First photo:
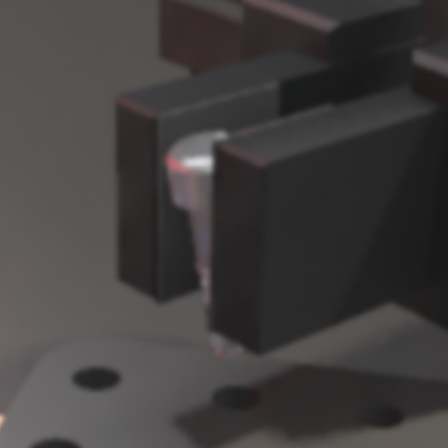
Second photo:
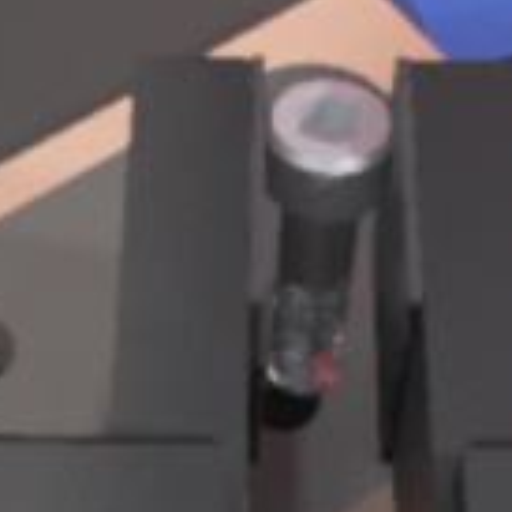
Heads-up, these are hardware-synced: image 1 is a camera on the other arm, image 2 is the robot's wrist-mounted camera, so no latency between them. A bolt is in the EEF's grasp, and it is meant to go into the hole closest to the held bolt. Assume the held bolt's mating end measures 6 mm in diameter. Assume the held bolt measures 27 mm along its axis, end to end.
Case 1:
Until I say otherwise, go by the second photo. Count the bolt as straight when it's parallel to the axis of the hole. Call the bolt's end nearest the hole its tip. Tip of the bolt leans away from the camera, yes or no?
No
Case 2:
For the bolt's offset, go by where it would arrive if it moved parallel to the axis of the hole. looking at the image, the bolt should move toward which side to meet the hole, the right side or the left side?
the left side
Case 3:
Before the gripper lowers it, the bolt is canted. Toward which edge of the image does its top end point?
Right
